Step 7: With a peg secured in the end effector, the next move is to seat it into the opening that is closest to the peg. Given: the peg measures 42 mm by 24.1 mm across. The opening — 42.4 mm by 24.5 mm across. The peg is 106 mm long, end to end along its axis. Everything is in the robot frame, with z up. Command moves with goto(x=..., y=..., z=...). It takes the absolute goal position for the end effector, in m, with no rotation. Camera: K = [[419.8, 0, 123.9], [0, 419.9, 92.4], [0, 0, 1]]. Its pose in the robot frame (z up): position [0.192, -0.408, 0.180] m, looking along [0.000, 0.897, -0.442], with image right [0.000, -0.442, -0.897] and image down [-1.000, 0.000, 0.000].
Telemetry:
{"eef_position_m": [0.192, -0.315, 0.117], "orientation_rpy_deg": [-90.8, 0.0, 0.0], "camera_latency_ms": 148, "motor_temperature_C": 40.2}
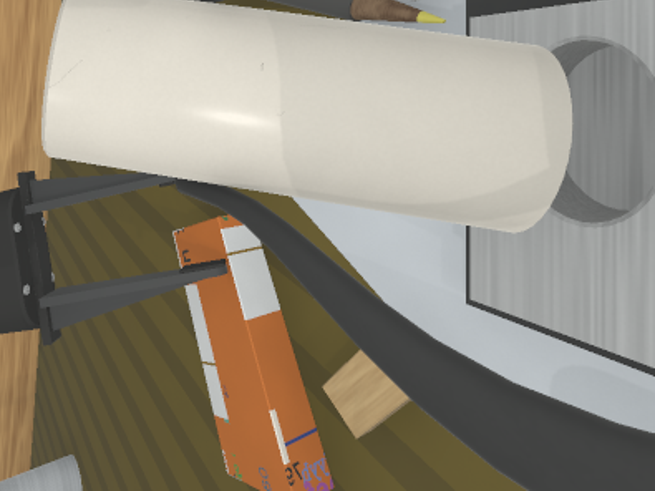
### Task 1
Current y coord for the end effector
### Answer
-0.315 m

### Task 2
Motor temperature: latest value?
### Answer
40.2 C

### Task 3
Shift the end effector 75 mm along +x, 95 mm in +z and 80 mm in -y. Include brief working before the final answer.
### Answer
Now at [0.192, -0.315, 0.117]
Move by [0.075, -0.080, 0.095]
x: 0.192 + 0.075 = 0.267
y: -0.315 - 0.080 = -0.395
z: 0.117 + 0.095 = 0.212
Answer: goto(x=0.267, y=-0.395, z=0.212)
